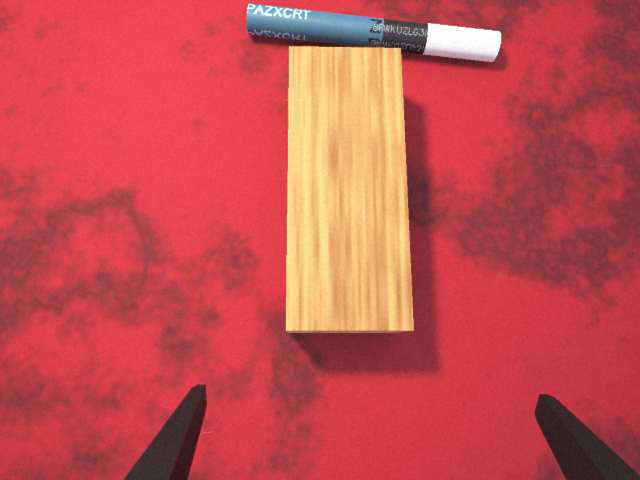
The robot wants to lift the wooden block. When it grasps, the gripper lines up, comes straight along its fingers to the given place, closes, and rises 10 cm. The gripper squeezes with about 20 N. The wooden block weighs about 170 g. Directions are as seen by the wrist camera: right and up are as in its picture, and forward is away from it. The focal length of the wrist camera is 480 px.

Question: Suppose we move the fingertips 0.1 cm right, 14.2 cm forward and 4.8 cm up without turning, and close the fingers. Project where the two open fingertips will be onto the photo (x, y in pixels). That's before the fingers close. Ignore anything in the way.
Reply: (275, 208) and (412, 213)

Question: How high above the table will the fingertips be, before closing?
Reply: 1.4 cm

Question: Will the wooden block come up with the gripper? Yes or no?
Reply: Yes

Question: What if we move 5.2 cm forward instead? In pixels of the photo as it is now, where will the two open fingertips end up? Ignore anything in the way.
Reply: (245, 341) and (463, 348)

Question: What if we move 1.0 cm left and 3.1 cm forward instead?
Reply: (194, 357) and (448, 365)

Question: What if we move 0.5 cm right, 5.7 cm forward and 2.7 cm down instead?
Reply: (261, 420) and (472, 426)

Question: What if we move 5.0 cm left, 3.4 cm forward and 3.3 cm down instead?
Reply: (55, 473) and (304, 479)

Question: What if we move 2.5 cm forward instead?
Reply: (229, 363) and (493, 371)

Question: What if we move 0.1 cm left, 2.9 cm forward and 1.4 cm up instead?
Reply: (227, 305) and (483, 314)

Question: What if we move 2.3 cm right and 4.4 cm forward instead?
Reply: (317, 347) and (547, 354)
